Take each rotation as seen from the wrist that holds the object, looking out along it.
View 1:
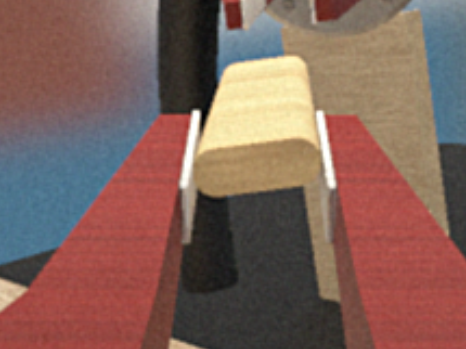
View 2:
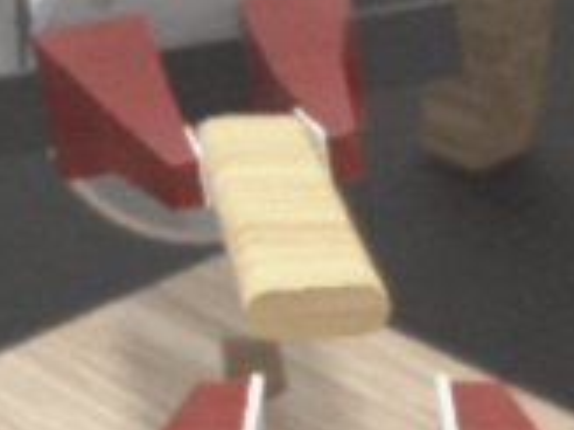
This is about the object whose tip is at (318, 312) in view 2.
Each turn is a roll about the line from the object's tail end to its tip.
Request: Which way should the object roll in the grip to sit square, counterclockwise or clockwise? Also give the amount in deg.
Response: 8 deg clockwise
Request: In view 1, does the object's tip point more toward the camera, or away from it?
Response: Away
